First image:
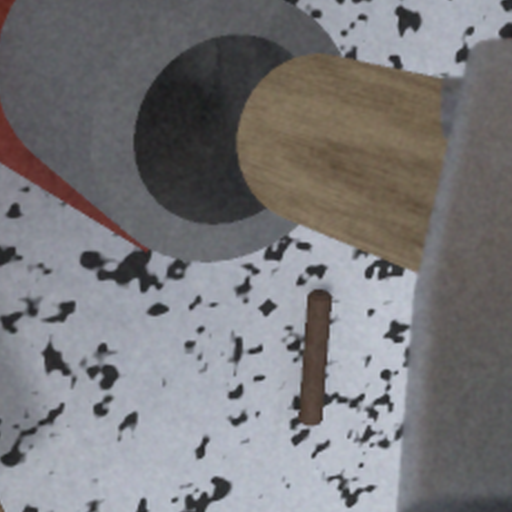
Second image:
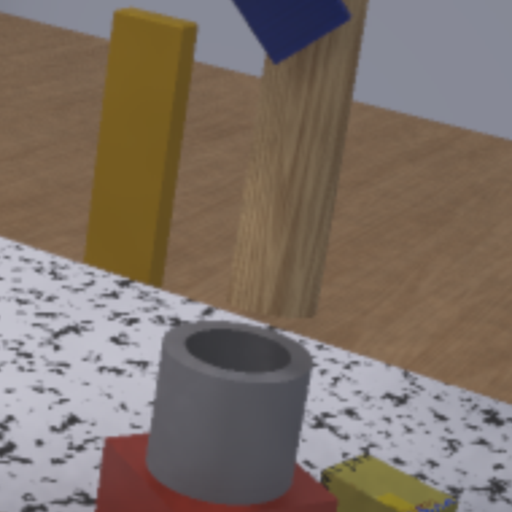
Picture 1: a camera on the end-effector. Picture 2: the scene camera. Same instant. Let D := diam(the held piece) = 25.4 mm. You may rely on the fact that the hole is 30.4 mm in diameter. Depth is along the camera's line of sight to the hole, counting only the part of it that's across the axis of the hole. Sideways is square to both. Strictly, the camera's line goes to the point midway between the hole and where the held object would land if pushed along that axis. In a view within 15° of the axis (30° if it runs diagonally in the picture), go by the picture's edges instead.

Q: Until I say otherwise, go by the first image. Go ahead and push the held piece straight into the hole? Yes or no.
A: No. Tilt the held piece's back end 6.7° toward the bottom of the picture and 8.9° to the far side, pivoting on its leading end. Shift the held piece 6.1 mm toward the bottom of the picture and 4.1 mm to the near side. Then push it straight in.
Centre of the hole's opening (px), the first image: [230, 131]
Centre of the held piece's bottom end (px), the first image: [318, 139]
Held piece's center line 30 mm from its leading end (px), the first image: [421, 171]
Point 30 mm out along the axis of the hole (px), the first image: [331, 198]
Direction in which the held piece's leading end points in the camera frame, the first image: [-0.63, -0.20, 0.75]
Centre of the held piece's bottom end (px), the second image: [271, 307]
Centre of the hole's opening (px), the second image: [238, 350]
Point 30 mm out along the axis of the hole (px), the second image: [253, 250]
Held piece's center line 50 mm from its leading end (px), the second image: [300, 130]
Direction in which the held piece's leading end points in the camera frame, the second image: [-0.15, 0.98, 0.13]
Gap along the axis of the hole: 14.2 mm
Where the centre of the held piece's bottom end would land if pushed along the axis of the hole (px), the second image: [263, 353]
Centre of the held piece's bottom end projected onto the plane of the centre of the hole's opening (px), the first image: [271, 110]
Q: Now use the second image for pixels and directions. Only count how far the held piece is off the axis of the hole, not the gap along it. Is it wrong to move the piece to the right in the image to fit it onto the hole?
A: Yes
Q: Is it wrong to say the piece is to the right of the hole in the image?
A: No
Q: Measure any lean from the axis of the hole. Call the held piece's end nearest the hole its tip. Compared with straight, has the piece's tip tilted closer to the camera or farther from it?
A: Closer to the camera.
